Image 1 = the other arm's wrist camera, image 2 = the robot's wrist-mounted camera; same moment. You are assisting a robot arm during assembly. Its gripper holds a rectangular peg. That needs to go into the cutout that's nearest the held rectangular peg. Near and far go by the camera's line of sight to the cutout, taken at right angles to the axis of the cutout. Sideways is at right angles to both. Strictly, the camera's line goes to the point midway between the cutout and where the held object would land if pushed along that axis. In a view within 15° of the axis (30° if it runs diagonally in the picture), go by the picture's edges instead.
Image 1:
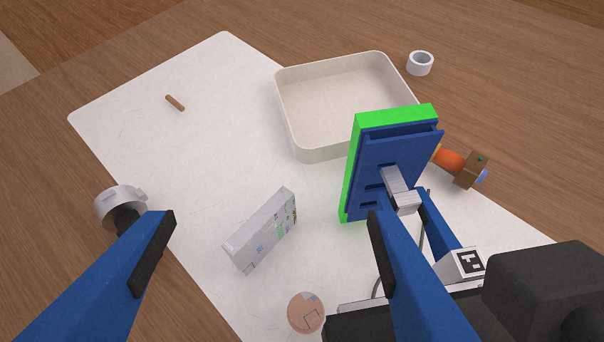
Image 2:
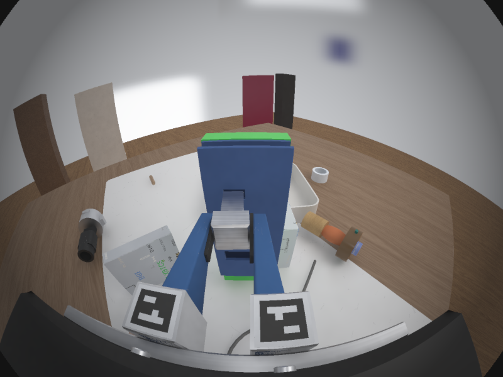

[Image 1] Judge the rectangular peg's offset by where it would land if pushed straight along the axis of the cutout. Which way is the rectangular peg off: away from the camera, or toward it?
toward
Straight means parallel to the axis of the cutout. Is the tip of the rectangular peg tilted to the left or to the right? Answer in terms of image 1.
The tip is tilted to the left.
